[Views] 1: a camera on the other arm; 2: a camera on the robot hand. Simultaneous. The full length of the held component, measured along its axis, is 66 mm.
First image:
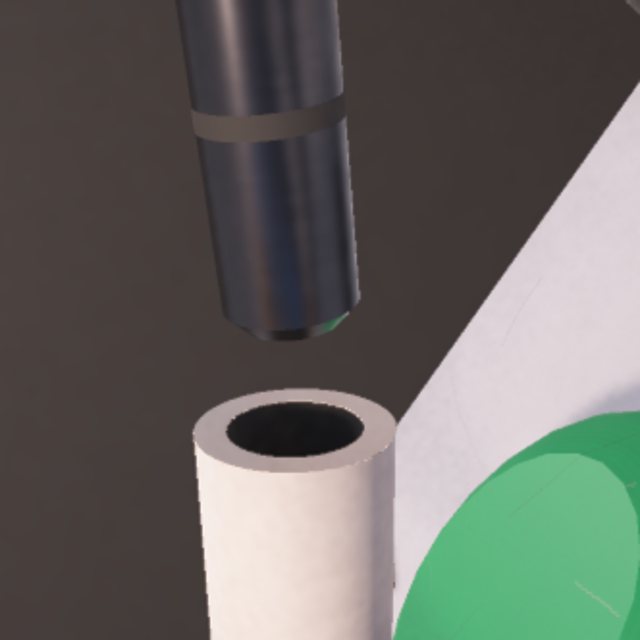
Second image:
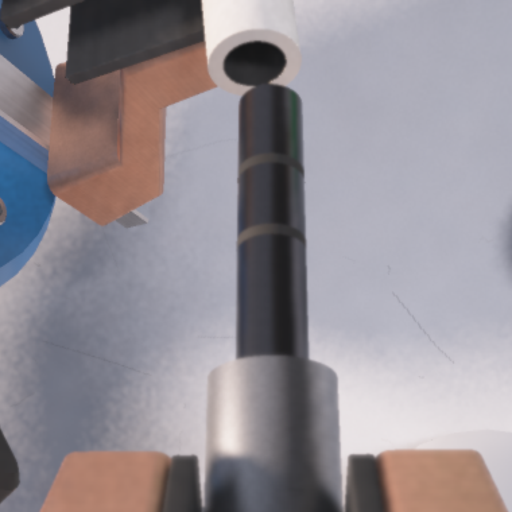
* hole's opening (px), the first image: (294, 428)
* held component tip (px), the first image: (292, 321)
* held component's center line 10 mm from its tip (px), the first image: (267, 96)
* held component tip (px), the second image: (270, 99)
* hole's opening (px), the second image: (254, 64)
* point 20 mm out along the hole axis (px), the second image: (274, 235)
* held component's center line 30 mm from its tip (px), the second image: (272, 380)
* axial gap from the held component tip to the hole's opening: 5 mm
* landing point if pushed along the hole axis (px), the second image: (265, 59)
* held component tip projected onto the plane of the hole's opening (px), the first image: (296, 418)
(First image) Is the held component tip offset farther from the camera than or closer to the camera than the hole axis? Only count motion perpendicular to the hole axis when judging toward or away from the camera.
farther
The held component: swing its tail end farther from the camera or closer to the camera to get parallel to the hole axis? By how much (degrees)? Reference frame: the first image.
farther, 4°
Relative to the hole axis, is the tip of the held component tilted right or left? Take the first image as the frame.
right
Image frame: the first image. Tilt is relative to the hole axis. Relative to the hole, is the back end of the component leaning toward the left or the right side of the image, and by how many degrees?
Toward the left side, 4 degrees
